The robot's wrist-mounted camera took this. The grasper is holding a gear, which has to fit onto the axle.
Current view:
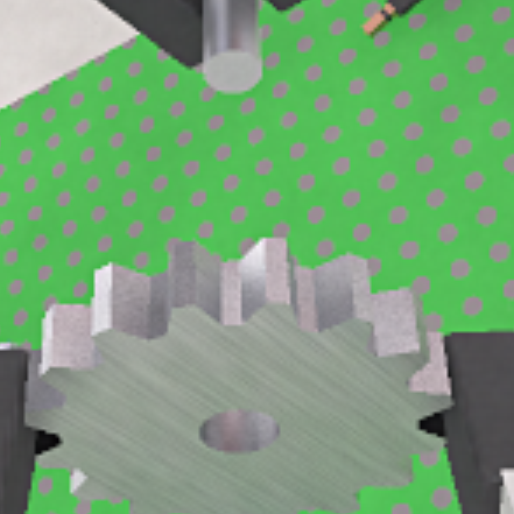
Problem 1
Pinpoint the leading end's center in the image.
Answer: (237, 370)
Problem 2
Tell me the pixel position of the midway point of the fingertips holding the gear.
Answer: (238, 383)
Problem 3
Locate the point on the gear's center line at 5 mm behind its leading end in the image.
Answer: (238, 404)
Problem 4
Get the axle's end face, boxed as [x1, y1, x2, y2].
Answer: [203, 50, 262, 93]
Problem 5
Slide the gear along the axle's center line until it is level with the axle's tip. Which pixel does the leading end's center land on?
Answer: (227, 77)
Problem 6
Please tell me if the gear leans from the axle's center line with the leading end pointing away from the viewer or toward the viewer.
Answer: Away
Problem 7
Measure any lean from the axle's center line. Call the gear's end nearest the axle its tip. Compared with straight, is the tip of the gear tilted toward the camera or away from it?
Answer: The tip is tilted 2° away from the camera.
